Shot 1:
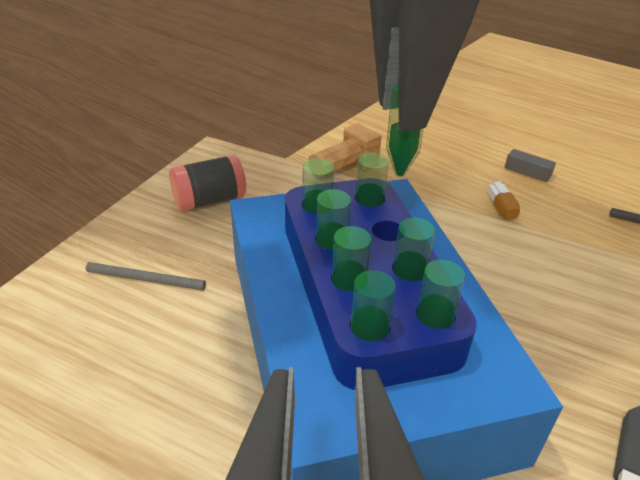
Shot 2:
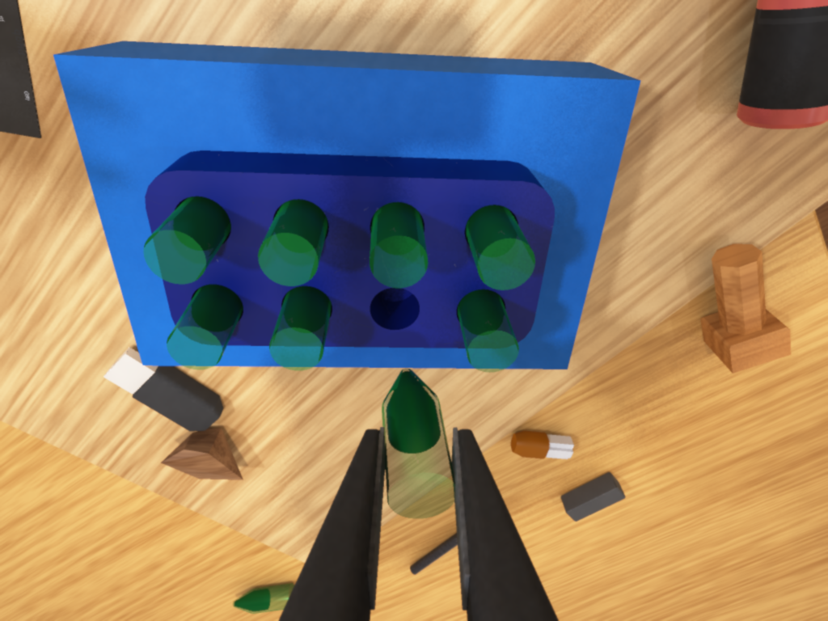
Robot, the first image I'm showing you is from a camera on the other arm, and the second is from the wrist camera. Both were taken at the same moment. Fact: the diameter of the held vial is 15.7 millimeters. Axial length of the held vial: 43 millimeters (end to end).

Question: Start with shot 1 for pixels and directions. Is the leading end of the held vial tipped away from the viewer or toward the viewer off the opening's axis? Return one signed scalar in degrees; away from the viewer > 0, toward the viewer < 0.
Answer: -3
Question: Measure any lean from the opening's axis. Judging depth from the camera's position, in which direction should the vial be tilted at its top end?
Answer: Toward the camera's position
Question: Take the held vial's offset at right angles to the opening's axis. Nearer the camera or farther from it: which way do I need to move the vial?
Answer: Nearer the camera.
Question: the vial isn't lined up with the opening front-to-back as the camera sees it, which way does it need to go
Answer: forward, toward the camera
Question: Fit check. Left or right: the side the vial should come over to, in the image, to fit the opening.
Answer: Left
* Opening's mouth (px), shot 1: (388, 230)
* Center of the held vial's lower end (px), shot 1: (399, 175)
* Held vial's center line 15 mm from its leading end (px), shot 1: (403, 147)
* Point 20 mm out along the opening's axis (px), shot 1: (392, 197)
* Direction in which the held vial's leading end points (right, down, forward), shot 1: [-0.03, 0.81, 0.59]
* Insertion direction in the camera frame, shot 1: [-0.03, 0.78, 0.63]
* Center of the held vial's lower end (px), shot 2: (406, 373)
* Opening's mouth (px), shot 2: (394, 309)
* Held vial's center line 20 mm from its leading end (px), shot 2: (412, 422)
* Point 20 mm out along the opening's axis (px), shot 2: (395, 343)
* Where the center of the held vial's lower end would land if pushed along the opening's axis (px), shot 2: (403, 318)
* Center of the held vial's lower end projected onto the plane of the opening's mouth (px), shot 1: (393, 226)
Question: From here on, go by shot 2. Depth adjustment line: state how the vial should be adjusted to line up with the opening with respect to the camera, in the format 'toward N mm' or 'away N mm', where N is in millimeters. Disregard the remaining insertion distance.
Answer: toward 4 mm
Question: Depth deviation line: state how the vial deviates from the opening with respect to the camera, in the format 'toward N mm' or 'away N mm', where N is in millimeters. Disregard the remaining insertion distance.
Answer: away 4 mm
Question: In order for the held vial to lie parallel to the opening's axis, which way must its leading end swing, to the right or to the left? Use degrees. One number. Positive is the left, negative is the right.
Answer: -3
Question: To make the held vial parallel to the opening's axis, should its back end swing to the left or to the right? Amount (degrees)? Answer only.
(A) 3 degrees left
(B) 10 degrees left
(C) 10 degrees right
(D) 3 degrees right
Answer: A
